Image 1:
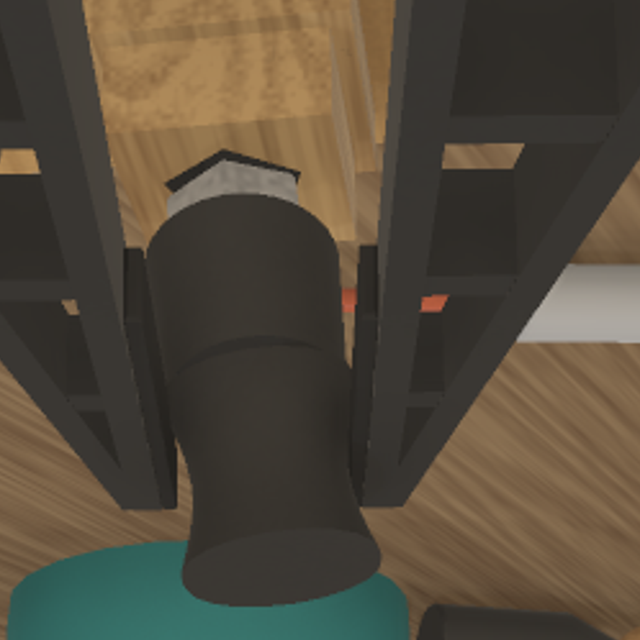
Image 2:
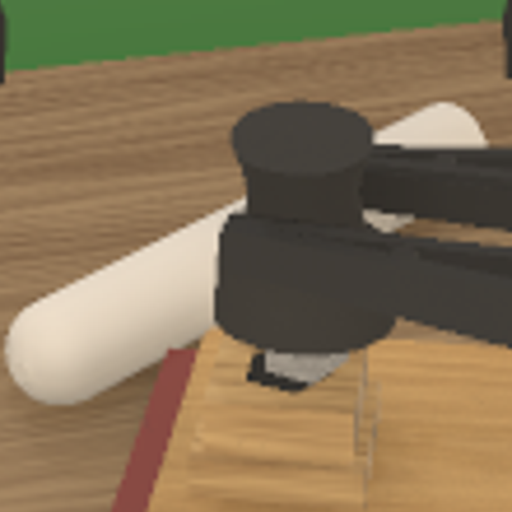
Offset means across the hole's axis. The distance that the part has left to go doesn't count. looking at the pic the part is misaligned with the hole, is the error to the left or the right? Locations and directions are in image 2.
to the right
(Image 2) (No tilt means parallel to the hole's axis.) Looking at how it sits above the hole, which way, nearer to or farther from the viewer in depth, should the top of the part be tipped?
Away from the viewer
